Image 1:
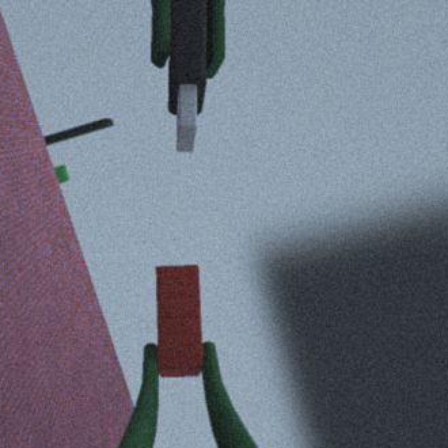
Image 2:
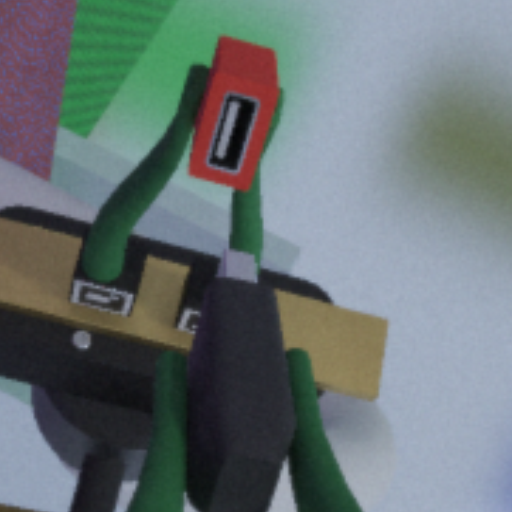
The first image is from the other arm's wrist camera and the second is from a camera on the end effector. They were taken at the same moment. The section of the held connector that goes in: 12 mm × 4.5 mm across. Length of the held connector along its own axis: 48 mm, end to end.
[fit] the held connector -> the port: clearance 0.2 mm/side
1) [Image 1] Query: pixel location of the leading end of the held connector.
[186, 139]
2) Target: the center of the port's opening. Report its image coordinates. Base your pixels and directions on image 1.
[176, 276]
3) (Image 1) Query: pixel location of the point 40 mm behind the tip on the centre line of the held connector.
[187, 10]
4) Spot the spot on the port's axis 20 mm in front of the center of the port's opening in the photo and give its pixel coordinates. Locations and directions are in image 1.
[174, 206]
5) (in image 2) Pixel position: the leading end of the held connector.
[229, 288]
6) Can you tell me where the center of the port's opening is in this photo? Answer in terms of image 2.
[232, 133]
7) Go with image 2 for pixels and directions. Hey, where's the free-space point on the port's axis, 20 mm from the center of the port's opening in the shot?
[230, 176]
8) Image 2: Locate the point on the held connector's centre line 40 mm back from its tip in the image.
[239, 452]
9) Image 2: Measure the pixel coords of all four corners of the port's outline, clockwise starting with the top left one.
[228, 93], [257, 102], [236, 171], [208, 163]
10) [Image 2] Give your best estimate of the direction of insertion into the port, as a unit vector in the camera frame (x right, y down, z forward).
[0.02, -0.46, 0.89]
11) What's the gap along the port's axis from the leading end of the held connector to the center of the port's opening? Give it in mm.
33.0 mm
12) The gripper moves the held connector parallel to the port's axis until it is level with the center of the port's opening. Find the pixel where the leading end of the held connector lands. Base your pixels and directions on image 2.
[232, 201]
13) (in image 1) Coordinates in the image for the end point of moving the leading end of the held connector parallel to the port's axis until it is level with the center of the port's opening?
[191, 261]
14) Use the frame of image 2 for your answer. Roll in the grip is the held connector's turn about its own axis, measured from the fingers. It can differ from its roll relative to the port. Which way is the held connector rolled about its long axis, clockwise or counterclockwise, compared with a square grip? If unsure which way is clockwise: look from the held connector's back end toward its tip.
Clockwise
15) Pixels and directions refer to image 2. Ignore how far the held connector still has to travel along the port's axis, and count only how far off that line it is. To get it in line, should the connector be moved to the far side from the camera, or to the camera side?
To the camera side, 12.0 mm.
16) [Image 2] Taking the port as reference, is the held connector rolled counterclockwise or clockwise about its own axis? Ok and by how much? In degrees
Counterclockwise, 2 degrees
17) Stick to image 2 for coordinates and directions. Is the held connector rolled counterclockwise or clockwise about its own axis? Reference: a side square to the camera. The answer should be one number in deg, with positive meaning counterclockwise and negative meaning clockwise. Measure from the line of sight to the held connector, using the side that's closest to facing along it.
-17
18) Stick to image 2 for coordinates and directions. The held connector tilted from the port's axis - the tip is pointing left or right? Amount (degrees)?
Left, 3 degrees
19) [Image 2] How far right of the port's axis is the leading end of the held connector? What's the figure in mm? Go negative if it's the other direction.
0.5
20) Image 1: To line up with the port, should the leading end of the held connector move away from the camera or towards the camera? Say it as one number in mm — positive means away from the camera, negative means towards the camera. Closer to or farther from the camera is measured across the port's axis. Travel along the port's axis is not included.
11.4
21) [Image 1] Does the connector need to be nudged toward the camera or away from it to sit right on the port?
Away from it
